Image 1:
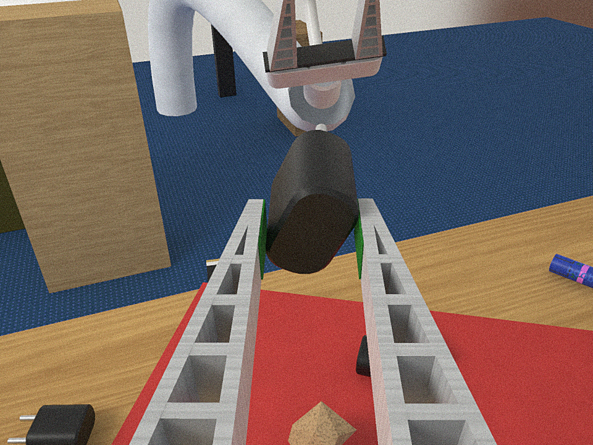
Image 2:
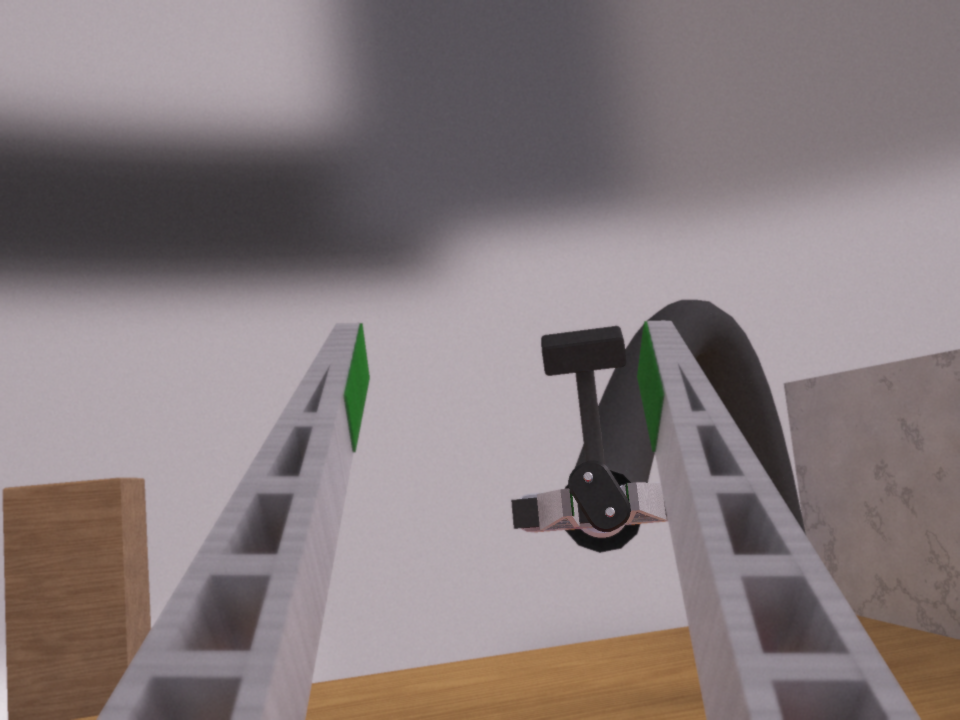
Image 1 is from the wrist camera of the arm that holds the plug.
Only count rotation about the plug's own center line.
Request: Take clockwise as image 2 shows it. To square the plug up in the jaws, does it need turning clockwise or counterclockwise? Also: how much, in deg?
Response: clockwise, 26.0 deg
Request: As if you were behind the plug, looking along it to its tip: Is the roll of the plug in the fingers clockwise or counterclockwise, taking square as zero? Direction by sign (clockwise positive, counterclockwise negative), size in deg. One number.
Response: +26.0
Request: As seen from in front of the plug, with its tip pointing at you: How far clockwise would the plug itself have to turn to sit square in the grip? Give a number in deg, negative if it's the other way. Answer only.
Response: +26.0
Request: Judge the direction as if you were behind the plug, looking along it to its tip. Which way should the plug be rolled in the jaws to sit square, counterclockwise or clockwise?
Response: counterclockwise
